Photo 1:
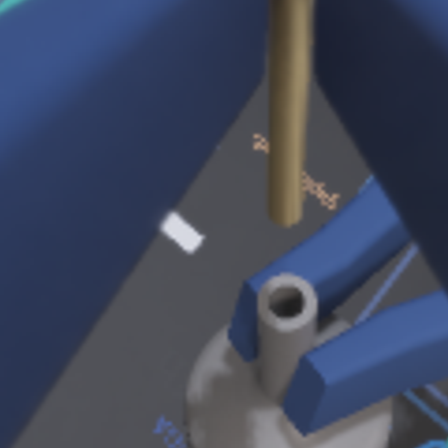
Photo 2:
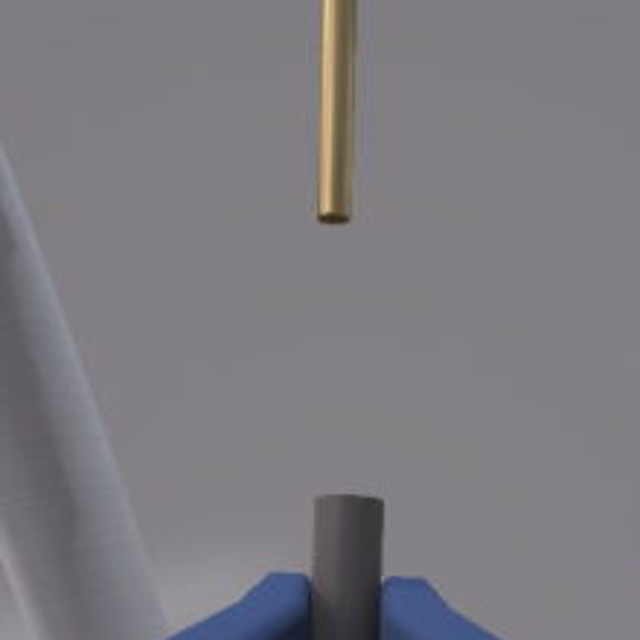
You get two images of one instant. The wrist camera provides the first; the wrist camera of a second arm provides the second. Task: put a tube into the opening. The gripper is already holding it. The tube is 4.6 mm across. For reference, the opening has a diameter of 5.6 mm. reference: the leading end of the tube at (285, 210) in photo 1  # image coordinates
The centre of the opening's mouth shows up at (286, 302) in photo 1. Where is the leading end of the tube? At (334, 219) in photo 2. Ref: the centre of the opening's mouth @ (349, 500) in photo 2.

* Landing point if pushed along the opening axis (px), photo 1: (287, 328)
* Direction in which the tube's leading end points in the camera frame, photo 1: [-0.02, 0.60, 0.80]
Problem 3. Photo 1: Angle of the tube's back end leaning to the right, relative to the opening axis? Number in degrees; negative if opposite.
+1
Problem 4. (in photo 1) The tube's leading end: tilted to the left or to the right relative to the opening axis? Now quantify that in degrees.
1° left
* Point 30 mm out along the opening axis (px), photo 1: (285, 207)
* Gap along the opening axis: 37 mm
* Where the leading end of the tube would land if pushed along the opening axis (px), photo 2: (323, 501)
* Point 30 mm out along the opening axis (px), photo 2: (358, 267)
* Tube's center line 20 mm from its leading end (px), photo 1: (287, 129)
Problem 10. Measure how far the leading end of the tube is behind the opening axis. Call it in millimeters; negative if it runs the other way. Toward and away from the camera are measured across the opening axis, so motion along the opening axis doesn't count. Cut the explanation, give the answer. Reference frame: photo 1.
-4
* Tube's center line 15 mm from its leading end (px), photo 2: (336, 104)
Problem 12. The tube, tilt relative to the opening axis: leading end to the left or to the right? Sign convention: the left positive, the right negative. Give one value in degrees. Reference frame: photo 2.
-1
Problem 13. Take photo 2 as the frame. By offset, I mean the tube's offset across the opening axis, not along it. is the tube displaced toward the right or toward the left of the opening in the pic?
toward the left
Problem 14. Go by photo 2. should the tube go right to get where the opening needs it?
yes
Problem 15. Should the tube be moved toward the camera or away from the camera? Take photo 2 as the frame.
toward the camera
